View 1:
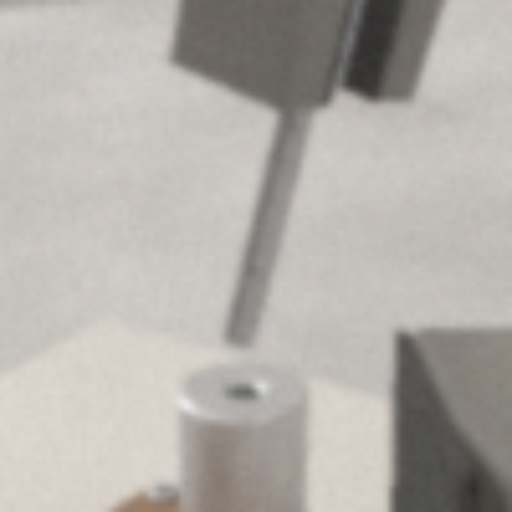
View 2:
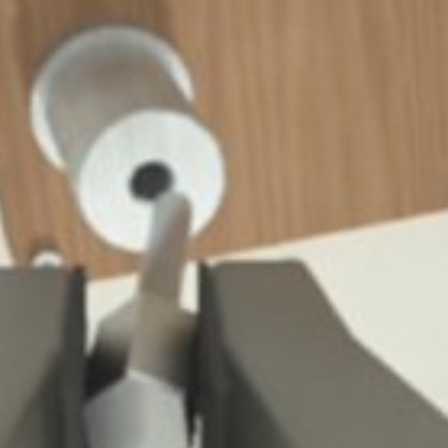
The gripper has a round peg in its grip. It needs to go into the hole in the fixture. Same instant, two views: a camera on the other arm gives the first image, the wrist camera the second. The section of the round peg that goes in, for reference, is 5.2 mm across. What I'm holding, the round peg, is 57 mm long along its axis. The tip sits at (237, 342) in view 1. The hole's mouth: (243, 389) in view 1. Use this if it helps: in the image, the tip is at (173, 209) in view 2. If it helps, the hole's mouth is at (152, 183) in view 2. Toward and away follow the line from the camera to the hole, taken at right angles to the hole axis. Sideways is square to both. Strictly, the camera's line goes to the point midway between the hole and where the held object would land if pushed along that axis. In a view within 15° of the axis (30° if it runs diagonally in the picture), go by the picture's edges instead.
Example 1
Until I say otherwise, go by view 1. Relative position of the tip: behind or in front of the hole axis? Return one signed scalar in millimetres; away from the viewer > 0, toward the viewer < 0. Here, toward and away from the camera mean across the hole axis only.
-0.6
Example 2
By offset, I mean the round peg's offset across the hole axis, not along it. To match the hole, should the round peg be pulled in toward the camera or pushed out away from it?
Pushed out
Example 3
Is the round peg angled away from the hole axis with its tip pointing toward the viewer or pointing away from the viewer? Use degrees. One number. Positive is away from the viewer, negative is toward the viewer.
-9
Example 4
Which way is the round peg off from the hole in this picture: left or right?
left
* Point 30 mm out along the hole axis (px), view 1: (243, 203)
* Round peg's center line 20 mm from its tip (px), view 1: (270, 214)
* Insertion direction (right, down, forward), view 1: [0.01, 0.90, 0.44]
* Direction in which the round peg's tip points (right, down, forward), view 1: [-0.23, 0.93, 0.29]
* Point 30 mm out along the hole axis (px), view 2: (207, 288)
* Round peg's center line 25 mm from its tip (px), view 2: (160, 287)
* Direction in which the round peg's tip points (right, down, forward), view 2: [0.05, -0.38, 0.92]
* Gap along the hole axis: 8.1 mm
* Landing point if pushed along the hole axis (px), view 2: (159, 184)
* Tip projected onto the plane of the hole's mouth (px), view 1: (238, 391)
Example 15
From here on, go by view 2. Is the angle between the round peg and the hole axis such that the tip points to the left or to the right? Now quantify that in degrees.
12° right
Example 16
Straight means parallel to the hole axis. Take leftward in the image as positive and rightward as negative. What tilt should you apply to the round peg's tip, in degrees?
12°
